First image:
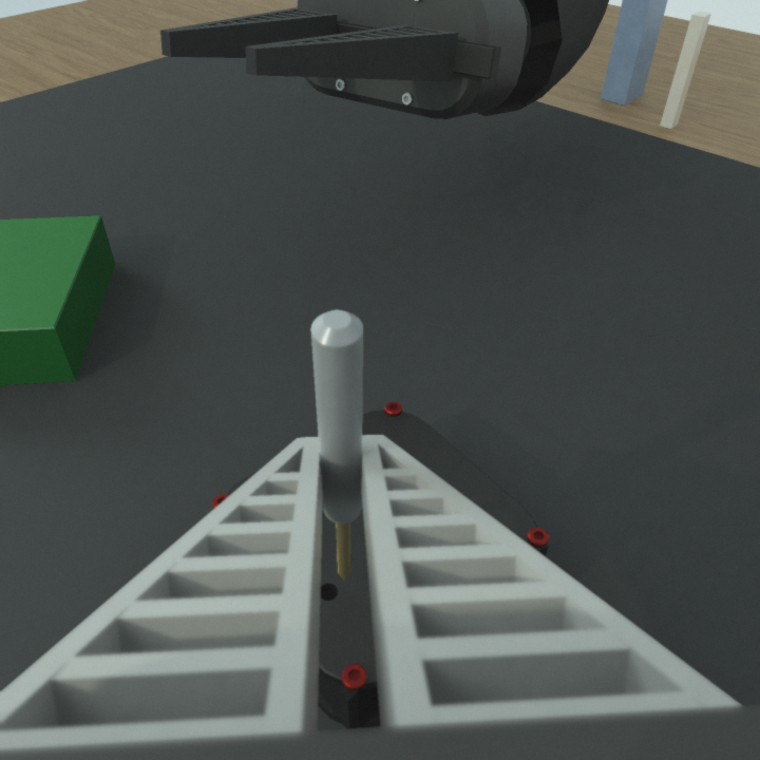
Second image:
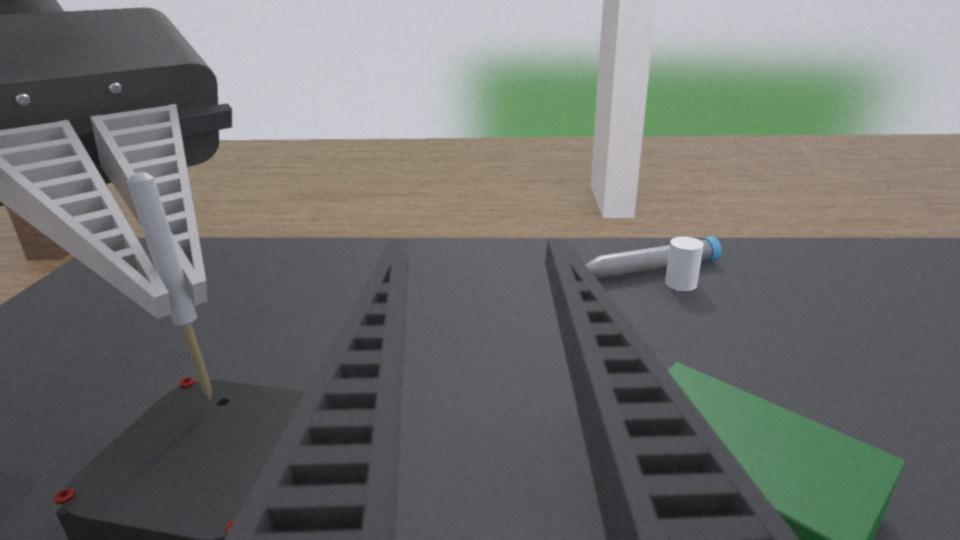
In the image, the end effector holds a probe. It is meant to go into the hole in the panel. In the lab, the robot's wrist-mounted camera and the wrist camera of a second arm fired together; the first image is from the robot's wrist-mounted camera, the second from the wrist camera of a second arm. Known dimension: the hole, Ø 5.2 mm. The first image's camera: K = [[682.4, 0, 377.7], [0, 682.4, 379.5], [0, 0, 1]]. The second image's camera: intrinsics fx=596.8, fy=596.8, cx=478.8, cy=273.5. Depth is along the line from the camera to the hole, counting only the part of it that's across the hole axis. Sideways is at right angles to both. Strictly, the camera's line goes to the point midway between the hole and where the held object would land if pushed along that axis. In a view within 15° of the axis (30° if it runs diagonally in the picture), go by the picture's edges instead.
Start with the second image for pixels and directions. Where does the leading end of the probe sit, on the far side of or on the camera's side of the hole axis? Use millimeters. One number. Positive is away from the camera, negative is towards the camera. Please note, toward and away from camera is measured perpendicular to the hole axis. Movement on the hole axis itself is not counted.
-1.7
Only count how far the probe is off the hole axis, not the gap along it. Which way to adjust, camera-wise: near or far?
Far.
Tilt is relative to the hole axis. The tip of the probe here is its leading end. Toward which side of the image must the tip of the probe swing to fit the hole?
Left
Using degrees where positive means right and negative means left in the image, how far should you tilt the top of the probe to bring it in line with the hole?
2°
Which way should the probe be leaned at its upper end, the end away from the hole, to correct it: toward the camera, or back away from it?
Toward the camera
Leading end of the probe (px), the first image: (344, 580)
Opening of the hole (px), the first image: (328, 591)
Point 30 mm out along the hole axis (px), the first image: (323, 525)
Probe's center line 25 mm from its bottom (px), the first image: (343, 533)
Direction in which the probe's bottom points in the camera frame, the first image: [-0.02, 0.67, 0.75]
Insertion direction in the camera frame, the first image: [-0.01, 0.74, 0.67]
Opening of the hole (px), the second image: (222, 402)
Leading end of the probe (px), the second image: (210, 399)
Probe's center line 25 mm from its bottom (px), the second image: (193, 346)
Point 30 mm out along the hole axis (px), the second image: (206, 341)
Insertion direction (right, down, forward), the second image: [0.02, 0.90, 0.44]
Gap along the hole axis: 4.3 mm
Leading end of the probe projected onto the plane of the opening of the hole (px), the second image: (212, 407)
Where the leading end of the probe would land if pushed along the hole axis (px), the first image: (345, 588)
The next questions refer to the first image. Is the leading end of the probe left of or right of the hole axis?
Right
